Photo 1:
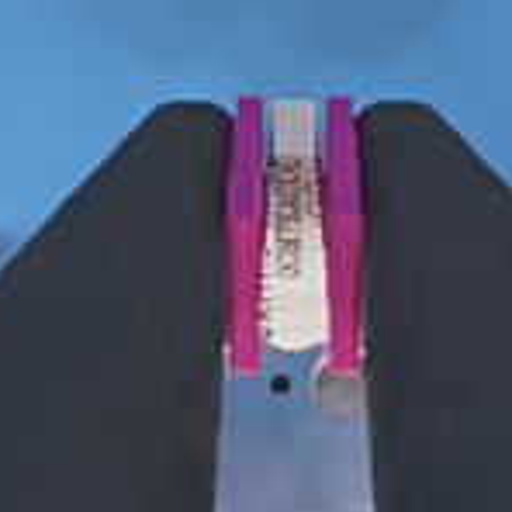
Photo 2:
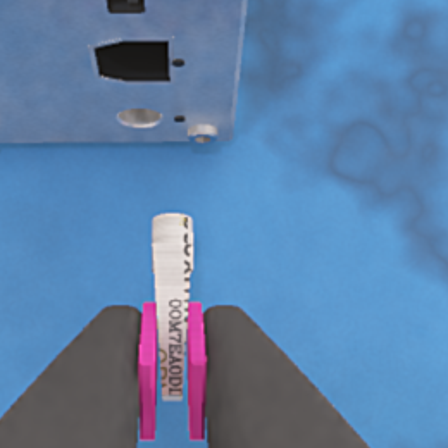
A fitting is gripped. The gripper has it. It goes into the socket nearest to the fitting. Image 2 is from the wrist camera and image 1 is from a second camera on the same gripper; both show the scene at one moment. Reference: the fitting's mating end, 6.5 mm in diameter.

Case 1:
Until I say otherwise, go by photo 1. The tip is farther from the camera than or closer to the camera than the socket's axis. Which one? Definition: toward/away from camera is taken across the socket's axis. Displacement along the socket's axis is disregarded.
Closer
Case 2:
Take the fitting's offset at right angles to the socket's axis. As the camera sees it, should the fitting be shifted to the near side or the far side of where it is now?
the far side
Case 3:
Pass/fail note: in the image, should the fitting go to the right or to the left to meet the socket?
To the right
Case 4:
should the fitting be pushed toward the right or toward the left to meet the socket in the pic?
toward the right
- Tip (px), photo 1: x=294, y=317
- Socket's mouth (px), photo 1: x=351, y=384
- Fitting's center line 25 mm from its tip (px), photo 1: x=294, y=157
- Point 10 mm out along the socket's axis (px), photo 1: x=354, y=334
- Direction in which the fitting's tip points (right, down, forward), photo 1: [0.00, 0.59, 0.81]
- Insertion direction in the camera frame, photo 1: [0.00, 0.59, 0.81]
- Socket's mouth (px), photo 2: x=139, y=118
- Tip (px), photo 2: x=172, y=219
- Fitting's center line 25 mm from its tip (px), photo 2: x=172, y=373
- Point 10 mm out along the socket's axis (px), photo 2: x=139, y=173
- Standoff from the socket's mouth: 19 mm
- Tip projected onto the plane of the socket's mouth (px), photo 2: x=172, y=109
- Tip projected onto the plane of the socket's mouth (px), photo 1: x=294, y=416
